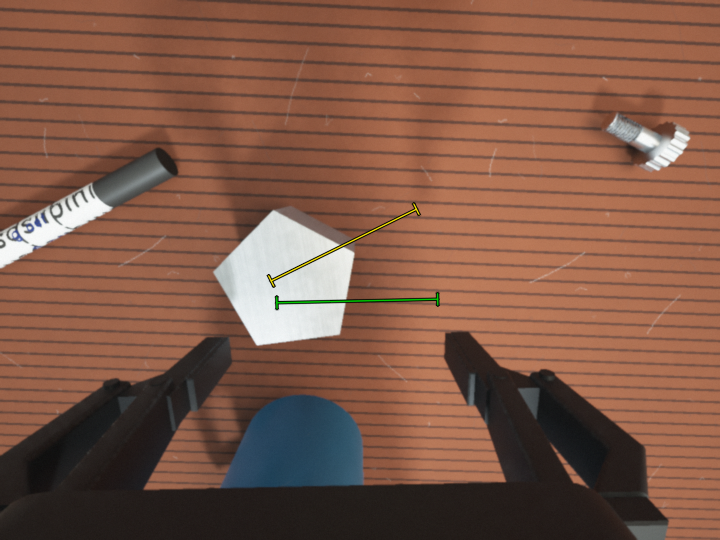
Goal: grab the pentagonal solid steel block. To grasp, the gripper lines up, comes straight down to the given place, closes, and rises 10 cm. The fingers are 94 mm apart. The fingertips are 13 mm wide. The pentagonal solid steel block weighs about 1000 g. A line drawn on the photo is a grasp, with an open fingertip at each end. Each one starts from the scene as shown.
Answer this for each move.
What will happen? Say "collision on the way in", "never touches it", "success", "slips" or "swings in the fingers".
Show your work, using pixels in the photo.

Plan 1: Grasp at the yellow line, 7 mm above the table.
Open fingertips: [271, 280] and [416, 209]
Way in: a finger hits the pentagonal solid steel block at [258, 309].
Answer: collision on the way in

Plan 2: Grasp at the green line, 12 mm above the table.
Open fingertips: [276, 302] and [437, 299]
Way in: a finger hits the pentagonal solid steel block at [263, 333].
Answer: collision on the way in
